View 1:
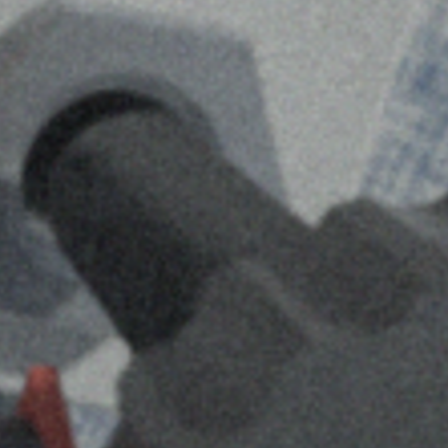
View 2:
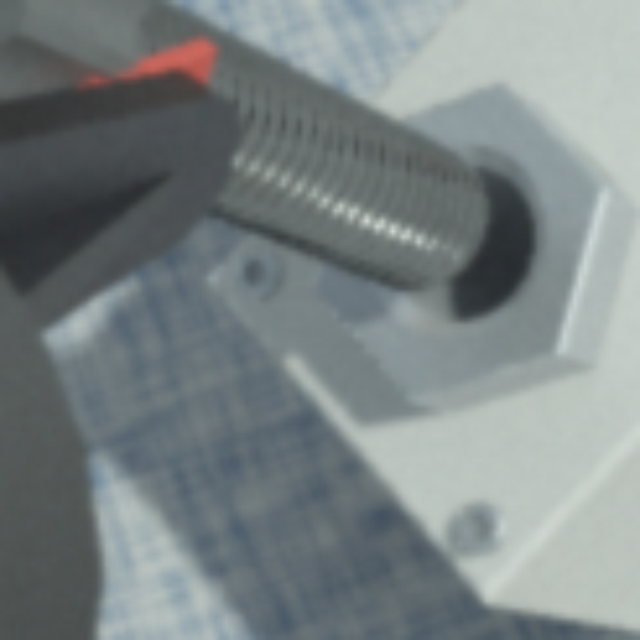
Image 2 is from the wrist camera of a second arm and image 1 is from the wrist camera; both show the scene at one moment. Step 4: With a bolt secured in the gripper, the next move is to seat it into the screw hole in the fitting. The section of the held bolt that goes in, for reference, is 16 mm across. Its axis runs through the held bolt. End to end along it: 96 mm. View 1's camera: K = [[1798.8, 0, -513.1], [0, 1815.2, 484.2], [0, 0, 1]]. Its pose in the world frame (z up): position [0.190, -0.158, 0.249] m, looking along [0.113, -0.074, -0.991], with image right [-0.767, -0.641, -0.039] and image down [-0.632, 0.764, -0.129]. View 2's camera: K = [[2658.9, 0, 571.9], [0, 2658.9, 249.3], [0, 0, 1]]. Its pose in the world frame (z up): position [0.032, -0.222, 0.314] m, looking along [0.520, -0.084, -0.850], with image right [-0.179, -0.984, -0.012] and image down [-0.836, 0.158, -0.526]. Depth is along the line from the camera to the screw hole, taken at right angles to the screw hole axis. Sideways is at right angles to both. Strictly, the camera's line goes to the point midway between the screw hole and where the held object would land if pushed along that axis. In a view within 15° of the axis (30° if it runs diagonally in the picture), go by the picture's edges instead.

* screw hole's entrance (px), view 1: (111, 180)
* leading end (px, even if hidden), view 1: (130, 195)
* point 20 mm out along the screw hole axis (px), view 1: (154, 228)
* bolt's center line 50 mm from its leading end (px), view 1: (275, 355)
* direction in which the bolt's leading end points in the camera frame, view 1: [0.13, -0.36, 0.92]
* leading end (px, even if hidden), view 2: (420, 218)
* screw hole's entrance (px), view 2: (455, 240)
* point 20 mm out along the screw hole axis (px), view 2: (369, 200)
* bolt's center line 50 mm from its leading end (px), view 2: (164, 100)
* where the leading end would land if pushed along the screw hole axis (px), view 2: (458, 236)
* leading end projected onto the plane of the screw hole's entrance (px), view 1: (112, 175)
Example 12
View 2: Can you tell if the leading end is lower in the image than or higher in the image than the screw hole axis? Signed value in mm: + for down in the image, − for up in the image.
-0.5
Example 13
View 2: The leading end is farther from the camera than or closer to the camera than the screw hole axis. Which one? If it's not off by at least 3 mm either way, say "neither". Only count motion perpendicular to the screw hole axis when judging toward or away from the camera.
neither
